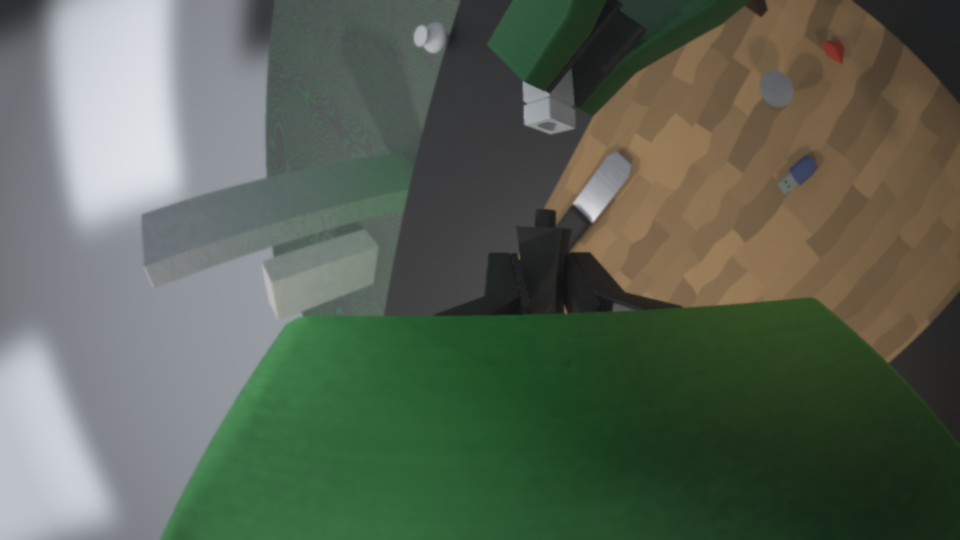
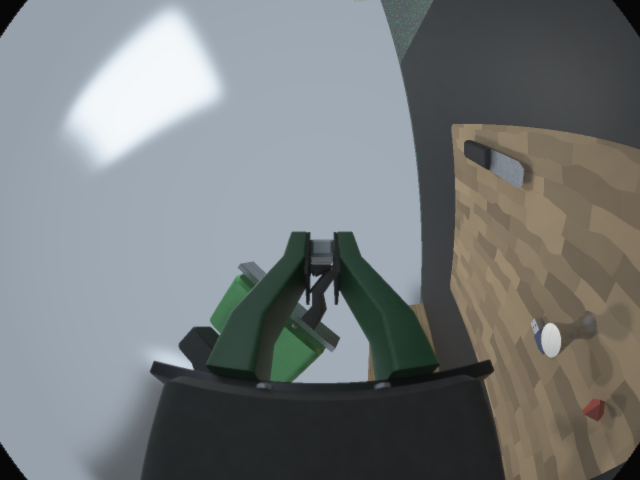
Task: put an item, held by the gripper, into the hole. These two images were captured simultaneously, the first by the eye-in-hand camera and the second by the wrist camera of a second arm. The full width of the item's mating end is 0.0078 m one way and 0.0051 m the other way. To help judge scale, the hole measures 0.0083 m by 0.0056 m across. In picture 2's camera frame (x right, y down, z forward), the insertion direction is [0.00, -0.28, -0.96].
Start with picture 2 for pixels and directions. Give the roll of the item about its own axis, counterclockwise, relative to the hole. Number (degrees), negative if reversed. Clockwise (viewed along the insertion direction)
-24
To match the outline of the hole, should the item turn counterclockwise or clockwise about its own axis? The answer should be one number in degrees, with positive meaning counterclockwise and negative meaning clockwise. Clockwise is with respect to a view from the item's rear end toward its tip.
24
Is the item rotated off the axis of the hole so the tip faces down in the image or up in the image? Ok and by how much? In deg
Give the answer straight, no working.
Down, 3 deg
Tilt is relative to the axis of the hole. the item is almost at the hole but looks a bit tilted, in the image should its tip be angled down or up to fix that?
its tip should be angled up.
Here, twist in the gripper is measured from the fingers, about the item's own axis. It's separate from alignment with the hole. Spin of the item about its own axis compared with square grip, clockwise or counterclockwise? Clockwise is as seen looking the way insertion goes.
Counterclockwise
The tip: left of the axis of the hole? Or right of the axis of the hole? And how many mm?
Left, 1.2 mm
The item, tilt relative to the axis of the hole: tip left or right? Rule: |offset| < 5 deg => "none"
none
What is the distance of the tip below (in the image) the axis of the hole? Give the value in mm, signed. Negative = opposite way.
-1.6
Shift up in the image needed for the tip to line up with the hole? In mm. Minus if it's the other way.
-1.6
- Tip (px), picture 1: [546, 209]
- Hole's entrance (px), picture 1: [550, 126]
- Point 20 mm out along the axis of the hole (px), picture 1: [552, 194]
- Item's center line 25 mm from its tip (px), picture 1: [541, 297]
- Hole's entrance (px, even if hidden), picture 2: [321, 256]
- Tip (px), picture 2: [319, 261]
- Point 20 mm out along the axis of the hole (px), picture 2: [321, 262]
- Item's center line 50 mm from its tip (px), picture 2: [320, 269]
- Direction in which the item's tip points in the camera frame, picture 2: [0.00, -0.23, -0.97]
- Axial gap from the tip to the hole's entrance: 24.5 mm
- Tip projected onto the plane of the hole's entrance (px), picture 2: [319, 254]
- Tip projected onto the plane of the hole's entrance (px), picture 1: [543, 126]
